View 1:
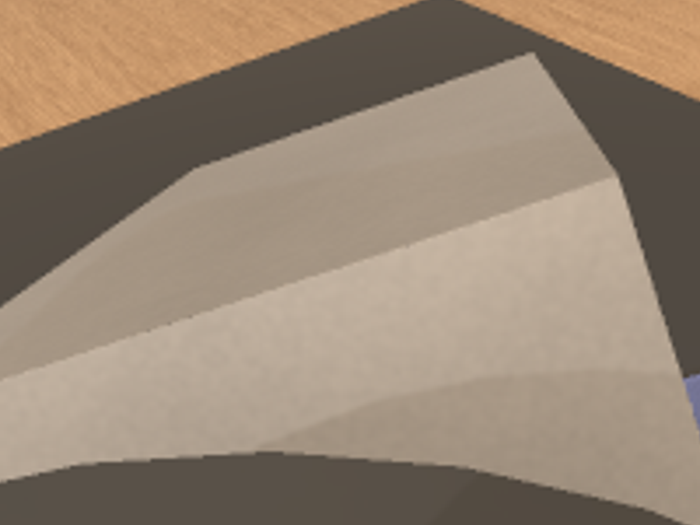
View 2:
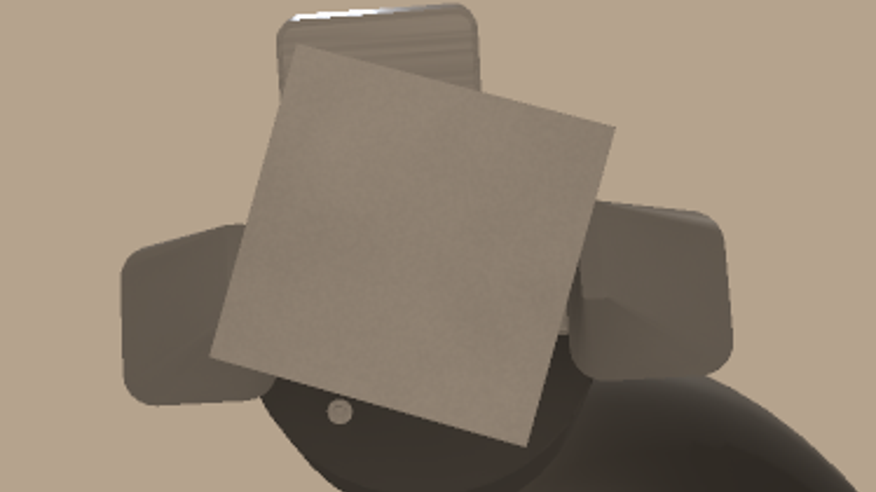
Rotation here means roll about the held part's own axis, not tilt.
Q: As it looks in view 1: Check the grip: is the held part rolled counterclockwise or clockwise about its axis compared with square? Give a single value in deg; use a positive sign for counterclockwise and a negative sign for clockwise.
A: 19

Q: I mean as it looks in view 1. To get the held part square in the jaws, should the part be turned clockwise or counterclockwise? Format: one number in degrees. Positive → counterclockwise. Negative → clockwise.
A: -19

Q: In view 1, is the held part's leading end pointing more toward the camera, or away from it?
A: away
